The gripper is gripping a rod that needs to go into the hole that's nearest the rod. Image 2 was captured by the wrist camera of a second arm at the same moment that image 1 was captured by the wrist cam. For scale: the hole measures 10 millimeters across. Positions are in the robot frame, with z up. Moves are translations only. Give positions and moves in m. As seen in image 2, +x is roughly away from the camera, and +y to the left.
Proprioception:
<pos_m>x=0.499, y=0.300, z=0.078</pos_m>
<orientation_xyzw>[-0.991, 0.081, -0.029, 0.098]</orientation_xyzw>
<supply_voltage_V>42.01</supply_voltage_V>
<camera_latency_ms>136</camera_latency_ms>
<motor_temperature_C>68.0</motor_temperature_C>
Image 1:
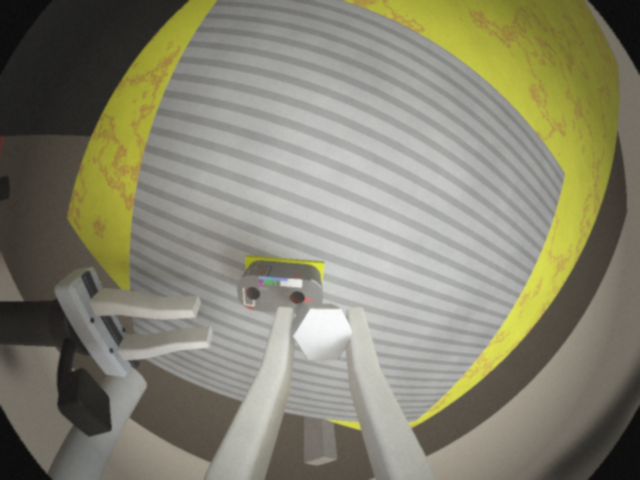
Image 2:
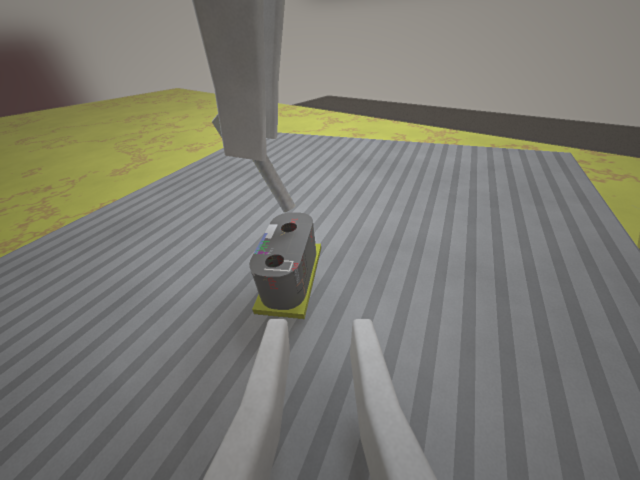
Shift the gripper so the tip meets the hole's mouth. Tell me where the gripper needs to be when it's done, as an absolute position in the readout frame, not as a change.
x=0.497, y=0.302, z=0.066
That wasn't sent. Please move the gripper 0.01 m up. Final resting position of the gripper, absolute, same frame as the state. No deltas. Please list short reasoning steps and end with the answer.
Now at x=0.499, y=0.300, z=0.078
Move by x=0.000, y=0.000, z=0.010
x: 0.499 + 0.000 = 0.499
y: 0.300 + 0.000 = 0.300
z: 0.078 + 0.010 = 0.088
Answer: x=0.499, y=0.300, z=0.088
